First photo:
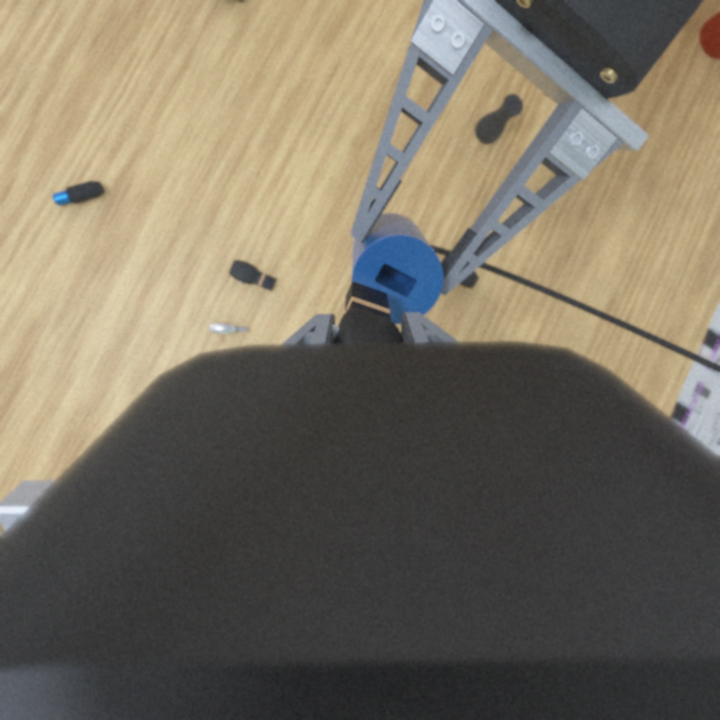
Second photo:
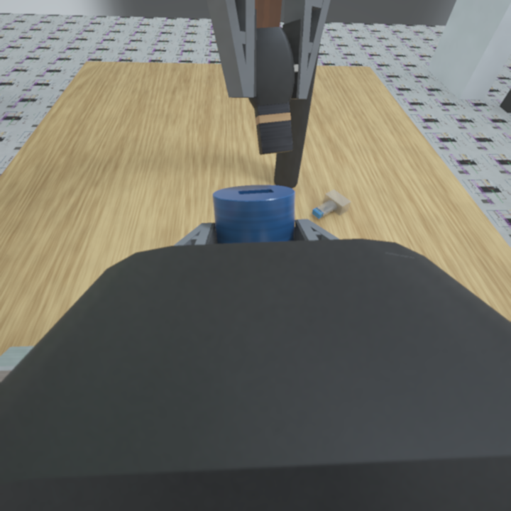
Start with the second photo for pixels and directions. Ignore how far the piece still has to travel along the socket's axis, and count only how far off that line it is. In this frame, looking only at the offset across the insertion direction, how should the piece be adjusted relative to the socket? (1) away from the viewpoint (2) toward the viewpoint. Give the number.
2

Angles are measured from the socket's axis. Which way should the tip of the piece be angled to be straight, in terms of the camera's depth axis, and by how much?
Away from the camera, 7°

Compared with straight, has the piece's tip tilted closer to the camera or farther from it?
Closer to the camera.

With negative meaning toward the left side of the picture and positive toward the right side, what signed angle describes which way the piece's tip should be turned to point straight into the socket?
-5°

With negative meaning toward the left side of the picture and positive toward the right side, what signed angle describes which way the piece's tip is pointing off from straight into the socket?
+5°

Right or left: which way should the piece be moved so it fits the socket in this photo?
left

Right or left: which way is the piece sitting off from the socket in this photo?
right

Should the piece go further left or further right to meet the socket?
left
